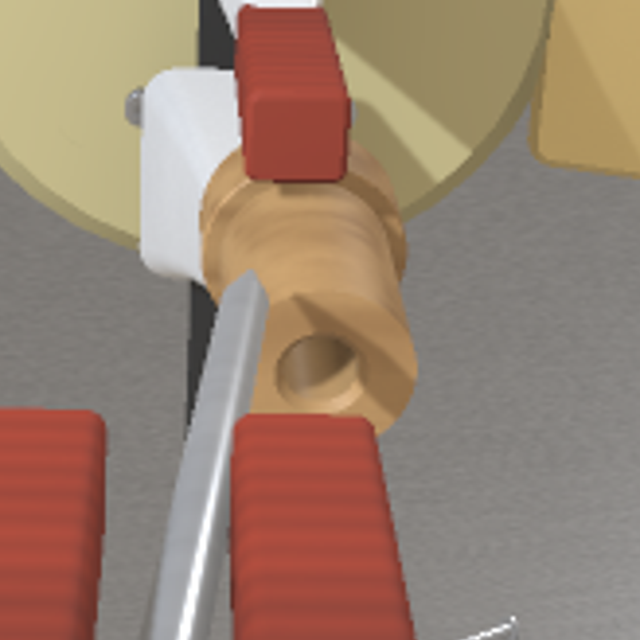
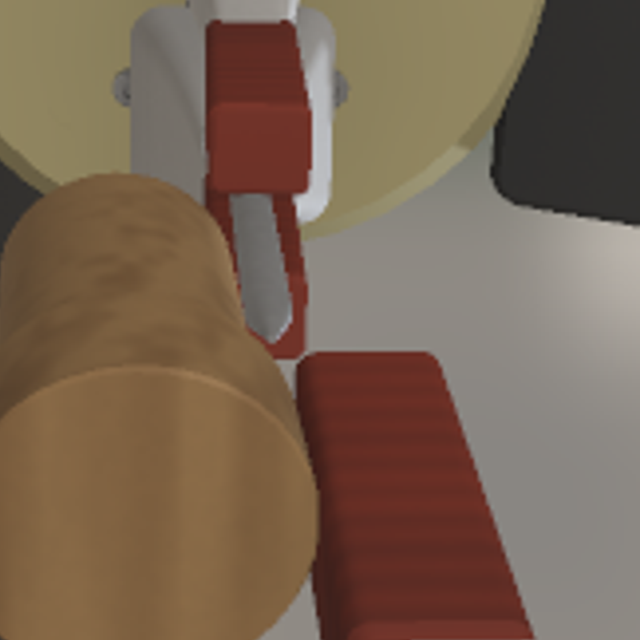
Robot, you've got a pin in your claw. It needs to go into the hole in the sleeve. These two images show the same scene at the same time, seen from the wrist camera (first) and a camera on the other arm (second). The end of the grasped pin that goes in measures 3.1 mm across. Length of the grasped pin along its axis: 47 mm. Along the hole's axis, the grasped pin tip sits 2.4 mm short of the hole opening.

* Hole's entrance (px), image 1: (321, 374)
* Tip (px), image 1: (251, 272)
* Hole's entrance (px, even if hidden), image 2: (115, 280)
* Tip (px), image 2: (272, 339)
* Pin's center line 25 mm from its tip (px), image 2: (253, 216)
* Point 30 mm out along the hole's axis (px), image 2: (101, 95)
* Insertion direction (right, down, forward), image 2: [0.05, 0.32, -0.94]
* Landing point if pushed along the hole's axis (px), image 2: (277, 359)
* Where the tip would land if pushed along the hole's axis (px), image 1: (249, 254)
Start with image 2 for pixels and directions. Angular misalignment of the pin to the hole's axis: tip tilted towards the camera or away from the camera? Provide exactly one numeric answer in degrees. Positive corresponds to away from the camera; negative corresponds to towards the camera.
-8
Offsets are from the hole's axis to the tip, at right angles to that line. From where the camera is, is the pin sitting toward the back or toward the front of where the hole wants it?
back
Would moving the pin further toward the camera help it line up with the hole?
Yes
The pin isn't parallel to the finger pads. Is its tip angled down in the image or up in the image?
Up
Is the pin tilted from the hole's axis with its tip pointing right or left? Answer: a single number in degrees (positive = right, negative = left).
-3
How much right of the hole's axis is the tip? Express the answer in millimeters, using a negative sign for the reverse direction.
9
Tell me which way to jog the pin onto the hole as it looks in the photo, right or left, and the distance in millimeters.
Left, 9 millimeters
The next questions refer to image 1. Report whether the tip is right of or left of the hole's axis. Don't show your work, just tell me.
Left
